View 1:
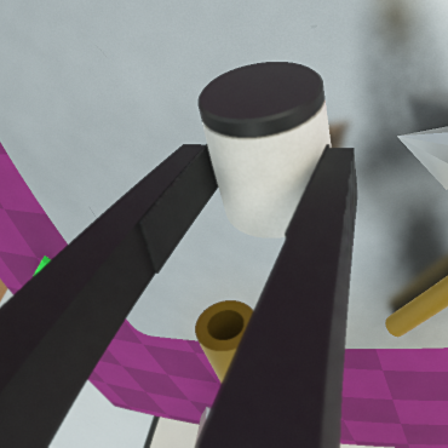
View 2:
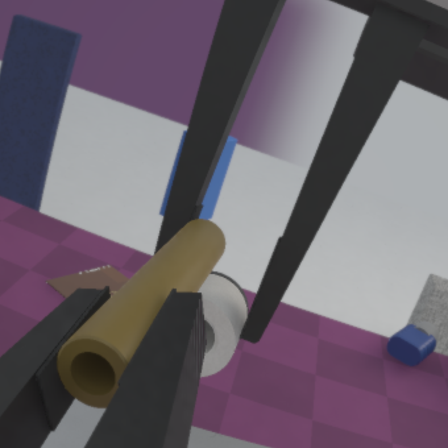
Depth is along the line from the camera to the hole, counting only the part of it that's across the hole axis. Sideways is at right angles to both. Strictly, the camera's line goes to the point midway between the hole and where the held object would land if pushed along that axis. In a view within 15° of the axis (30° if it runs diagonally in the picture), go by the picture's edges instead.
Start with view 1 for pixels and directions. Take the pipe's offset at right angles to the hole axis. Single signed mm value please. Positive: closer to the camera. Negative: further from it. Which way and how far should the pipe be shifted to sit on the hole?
-25.5
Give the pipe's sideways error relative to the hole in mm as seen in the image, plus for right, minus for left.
-19.5 mm
